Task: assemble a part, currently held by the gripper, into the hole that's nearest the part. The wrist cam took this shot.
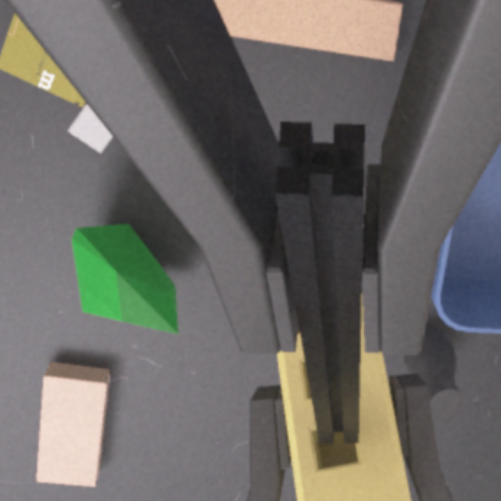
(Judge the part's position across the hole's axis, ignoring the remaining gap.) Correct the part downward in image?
Yes
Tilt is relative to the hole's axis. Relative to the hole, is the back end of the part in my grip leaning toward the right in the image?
Yes
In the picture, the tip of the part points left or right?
left
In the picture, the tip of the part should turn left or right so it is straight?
right
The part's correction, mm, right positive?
-1 mm
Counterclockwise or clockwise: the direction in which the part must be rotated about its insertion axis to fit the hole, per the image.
counterclockwise
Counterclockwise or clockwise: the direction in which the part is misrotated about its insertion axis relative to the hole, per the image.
clockwise
